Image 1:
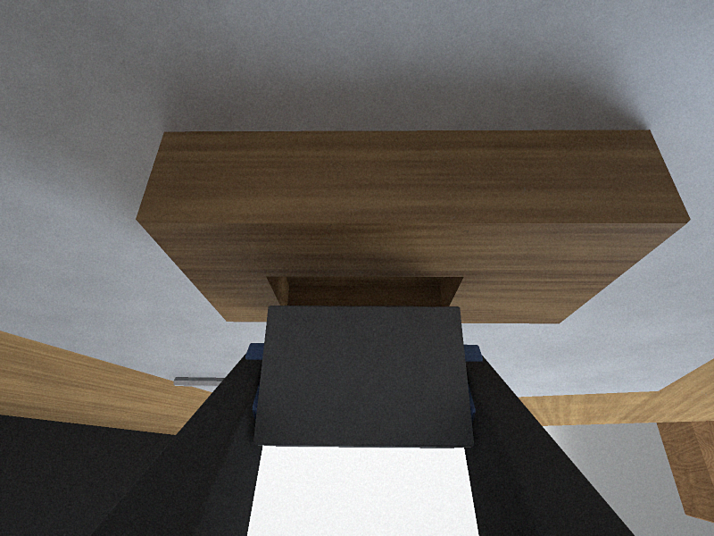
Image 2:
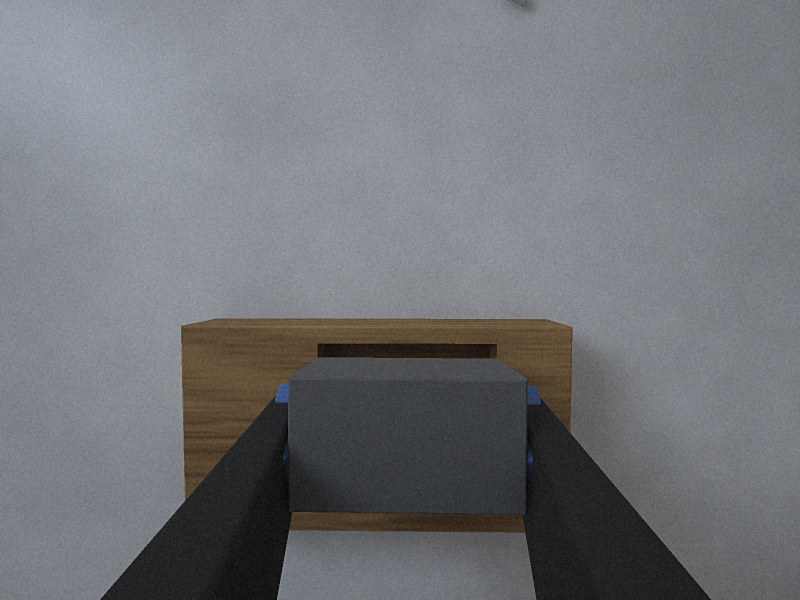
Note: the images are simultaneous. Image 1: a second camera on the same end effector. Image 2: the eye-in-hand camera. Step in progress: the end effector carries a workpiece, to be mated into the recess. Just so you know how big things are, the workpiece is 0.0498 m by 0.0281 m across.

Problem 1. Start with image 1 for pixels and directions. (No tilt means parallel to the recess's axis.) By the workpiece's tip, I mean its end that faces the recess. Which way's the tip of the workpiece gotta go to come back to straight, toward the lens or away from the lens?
Away
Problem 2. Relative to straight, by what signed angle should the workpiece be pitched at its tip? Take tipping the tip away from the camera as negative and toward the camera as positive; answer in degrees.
-3°
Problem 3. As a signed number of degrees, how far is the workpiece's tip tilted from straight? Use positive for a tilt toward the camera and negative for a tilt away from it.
+3°
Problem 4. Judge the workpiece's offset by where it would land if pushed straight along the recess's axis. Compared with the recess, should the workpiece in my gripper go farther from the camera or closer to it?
It should go farther from the camera.
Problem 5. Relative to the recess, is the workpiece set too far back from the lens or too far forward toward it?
Too far forward toward the lens, 1.3 mm.
